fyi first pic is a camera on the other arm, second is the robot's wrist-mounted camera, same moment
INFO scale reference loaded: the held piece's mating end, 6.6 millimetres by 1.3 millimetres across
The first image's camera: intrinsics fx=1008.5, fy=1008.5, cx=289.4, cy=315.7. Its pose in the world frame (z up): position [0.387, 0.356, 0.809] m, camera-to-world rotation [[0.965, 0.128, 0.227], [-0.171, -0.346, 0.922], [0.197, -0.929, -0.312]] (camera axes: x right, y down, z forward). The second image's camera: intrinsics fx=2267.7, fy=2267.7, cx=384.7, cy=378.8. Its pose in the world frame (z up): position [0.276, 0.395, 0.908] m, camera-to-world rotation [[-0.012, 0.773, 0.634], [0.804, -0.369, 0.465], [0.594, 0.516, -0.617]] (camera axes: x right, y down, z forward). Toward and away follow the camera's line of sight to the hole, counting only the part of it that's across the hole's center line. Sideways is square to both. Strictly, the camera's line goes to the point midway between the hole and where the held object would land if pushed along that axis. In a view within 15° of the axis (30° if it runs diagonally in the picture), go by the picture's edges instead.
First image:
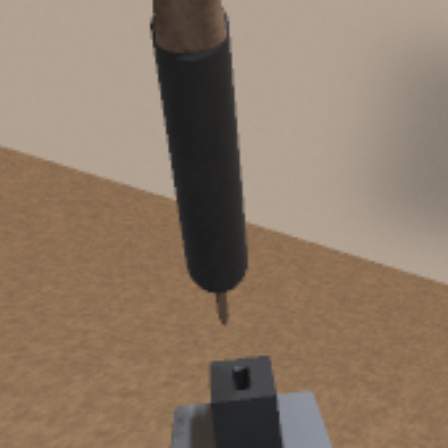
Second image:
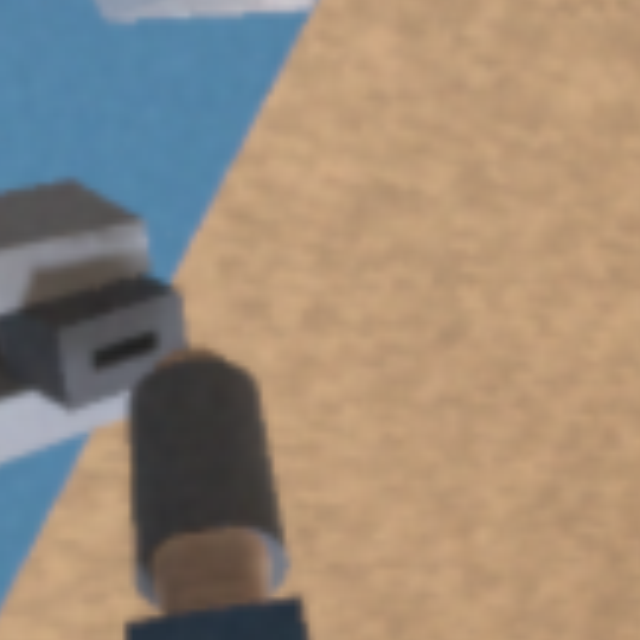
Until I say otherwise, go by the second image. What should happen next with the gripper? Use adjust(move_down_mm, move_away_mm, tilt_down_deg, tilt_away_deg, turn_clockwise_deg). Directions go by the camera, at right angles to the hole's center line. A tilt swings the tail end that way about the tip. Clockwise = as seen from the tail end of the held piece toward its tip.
adjust(2.7, -1.0, -19, 23, 1)
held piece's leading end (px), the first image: [223, 317]
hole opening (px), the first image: [241, 377]
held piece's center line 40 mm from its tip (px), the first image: [194, 62]
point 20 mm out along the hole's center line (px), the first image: [224, 231]
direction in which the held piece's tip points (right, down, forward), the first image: [0.03, 0.65, 0.76]
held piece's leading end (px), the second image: [188, 350]
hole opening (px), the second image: [126, 350]
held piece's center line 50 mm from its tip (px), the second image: [215, 607]
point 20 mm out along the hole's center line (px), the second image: [239, 408]
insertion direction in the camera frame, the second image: [-0.59, -0.27, 0.76]
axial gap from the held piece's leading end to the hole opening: 0.78 cm
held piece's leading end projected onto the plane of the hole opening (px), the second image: [146, 329]
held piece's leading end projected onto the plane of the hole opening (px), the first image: [230, 372]

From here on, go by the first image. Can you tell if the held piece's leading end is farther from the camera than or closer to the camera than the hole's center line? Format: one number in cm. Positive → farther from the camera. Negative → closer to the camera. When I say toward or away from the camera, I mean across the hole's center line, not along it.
0.25

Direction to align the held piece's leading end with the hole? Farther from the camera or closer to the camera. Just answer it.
closer

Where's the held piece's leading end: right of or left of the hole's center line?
left

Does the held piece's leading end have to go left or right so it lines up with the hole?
right

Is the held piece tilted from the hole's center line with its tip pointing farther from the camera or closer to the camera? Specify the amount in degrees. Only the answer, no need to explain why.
farther, 30 degrees

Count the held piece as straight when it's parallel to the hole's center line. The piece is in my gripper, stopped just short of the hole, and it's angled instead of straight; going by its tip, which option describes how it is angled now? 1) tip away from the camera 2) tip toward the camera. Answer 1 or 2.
1
